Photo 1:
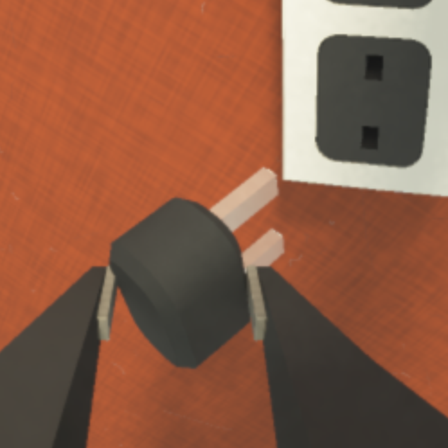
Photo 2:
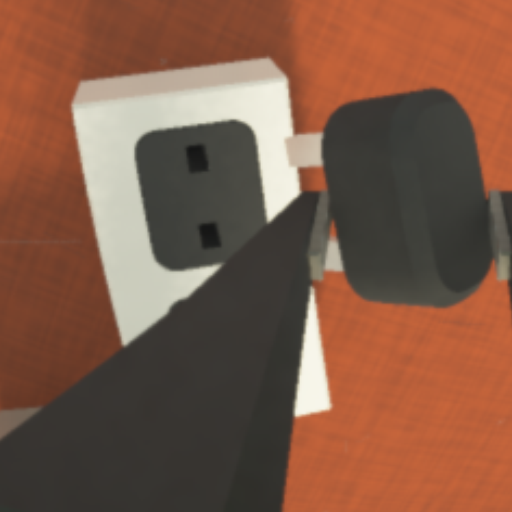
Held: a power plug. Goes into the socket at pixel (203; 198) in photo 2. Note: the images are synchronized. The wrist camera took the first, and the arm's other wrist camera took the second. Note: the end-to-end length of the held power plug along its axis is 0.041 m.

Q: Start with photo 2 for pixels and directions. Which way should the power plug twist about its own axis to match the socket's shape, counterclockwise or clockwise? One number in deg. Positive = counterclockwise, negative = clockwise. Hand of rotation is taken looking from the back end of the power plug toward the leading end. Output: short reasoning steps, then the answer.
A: Across its leading end, its midline runs from (289, 136) to (314, 265)
Matched to the socket, that would run from (287, 137) to (316, 265)
So it's rolled about 3° clockwise
Final answer: +3
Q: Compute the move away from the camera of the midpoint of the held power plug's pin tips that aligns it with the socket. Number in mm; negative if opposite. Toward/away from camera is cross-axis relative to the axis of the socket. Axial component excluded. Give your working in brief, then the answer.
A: Photo 2: leading end at (301, 202), socket at (203, 198)
Photo 1: leading end at (275, 211), socket at (371, 103)
Let g be the gap along the axis, d the offset away from photo 2's camera, and s the offset to the right in photo 2
s ≈ 21.1 mm
In photo 2 it looks 5.7 mm out along the axis: 0.36 g + 0.92 d - 0.14 s = 5.7
In photo 1 it looks 29.6 mm out along the axis: 0.42 g - 0.86 d + 0.3 s = 29.6
Solving: g = 41.5 mm, d = -6.8 mm
Final answer: +6.8
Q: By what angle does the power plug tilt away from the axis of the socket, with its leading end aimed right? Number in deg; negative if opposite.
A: -34
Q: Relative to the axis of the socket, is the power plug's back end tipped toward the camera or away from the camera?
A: toward
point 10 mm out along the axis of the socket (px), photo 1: (368, 119)
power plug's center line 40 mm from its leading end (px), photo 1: (147, 314)
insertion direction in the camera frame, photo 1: [0.34, -0.41, 0.84]
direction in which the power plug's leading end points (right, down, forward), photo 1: [0.75, -0.50, 0.42]
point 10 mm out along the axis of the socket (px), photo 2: (207, 211)
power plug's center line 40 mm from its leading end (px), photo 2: (452, 197)
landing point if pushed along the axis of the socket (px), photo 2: (268, 146)
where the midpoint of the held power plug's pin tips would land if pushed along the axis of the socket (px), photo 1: (306, 133)
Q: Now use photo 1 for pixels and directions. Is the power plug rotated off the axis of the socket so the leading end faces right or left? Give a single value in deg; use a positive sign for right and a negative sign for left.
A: +27
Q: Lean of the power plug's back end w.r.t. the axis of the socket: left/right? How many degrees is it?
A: left, 27°
